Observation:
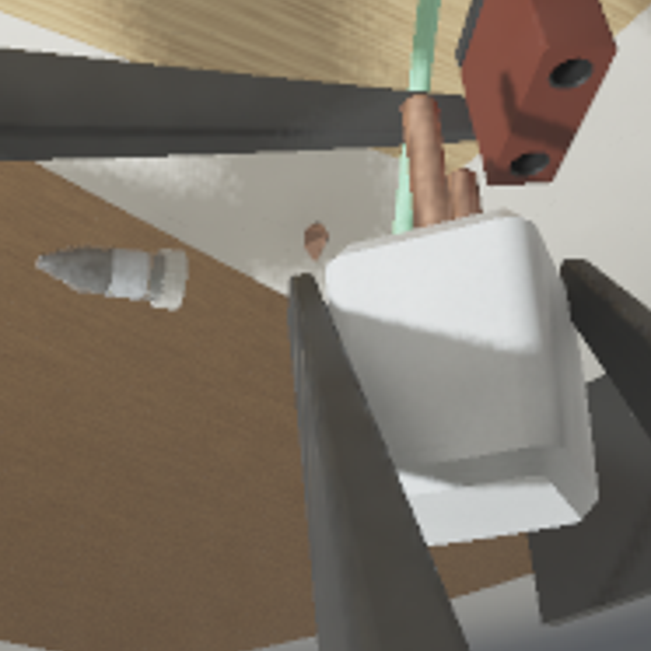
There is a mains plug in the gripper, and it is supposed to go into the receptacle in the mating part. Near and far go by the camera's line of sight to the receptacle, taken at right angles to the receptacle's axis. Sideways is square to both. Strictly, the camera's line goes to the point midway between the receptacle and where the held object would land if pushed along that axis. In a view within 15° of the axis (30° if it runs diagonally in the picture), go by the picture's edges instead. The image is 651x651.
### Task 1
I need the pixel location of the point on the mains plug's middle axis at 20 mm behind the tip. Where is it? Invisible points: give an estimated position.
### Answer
x=458, y=286

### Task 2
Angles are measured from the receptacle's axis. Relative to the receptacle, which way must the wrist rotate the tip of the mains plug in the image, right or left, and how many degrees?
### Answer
Left, 5 degrees

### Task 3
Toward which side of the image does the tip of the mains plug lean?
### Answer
Right

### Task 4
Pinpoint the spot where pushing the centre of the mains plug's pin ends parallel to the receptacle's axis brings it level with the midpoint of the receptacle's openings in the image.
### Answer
x=439, y=131

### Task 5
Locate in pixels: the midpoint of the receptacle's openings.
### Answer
x=549, y=121

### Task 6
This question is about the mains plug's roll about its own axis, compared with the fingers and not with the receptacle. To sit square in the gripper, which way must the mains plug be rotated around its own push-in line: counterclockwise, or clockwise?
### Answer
It must be rotated clockwise, by 30 degrees.

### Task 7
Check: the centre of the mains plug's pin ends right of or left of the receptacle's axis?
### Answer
Left

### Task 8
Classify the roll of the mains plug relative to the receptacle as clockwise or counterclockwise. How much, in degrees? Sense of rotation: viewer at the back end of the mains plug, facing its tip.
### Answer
29° counterclockwise

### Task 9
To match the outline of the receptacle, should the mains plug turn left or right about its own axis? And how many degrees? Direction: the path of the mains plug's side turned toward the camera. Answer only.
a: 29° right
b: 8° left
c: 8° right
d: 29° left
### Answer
a

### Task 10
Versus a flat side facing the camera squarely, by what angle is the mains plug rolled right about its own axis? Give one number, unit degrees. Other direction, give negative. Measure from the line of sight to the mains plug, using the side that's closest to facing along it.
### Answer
-12

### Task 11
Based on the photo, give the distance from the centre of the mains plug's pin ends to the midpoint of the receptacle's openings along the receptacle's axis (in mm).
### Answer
1.5

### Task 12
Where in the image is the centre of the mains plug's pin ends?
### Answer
x=441, y=140
